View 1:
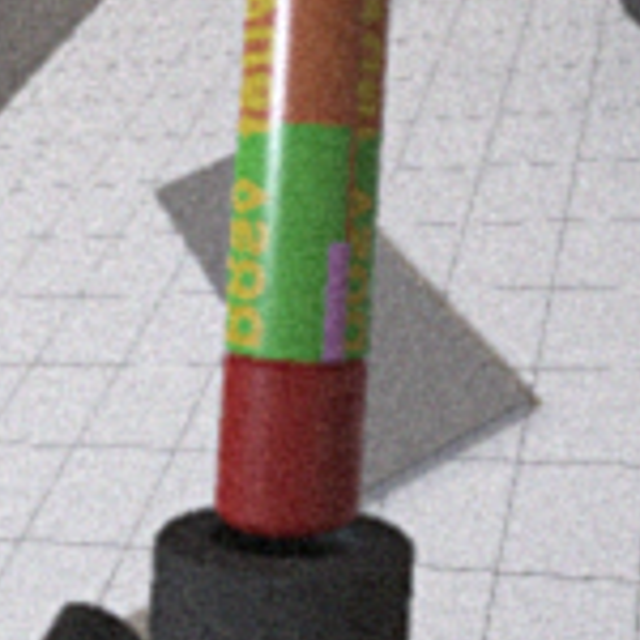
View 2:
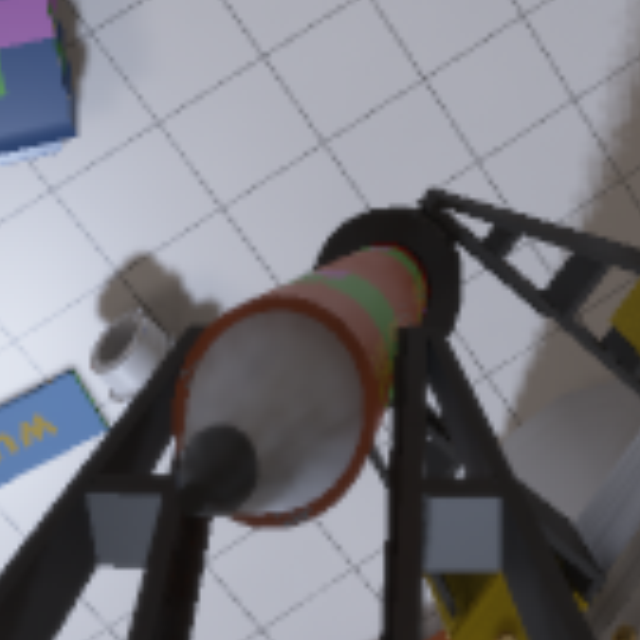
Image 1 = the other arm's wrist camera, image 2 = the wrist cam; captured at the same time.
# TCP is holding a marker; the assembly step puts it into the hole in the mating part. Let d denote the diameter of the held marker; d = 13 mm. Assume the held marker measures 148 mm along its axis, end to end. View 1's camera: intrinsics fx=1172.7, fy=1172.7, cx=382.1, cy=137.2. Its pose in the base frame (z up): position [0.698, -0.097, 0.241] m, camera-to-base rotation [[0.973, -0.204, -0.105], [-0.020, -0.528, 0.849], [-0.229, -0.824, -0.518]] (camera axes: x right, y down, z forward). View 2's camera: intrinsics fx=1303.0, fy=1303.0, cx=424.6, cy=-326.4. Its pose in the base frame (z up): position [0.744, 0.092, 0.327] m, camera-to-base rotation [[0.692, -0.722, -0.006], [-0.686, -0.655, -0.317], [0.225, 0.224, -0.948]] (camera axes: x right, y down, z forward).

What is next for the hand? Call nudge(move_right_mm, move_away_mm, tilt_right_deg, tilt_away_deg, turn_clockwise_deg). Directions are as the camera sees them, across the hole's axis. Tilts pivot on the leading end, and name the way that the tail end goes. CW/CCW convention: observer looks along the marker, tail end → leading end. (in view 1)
nudge(0.0, -0.1, 0, 0, 0)
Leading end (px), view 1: (286, 517)
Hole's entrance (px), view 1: (286, 534)
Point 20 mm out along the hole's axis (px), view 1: (299, 307)
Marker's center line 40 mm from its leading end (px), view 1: (314, 66)
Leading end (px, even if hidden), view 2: (384, 290)
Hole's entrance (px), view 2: (385, 290)
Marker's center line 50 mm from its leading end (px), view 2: (359, 317)
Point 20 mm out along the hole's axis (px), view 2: (377, 299)
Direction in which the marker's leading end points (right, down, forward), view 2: [0.03, 0.38, 0.93]
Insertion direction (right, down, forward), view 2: [0.03, 0.38, 0.93]
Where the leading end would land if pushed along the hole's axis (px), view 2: (385, 289)
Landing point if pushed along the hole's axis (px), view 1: (285, 534)

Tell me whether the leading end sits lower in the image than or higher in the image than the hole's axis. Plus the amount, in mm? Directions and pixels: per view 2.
0 mm
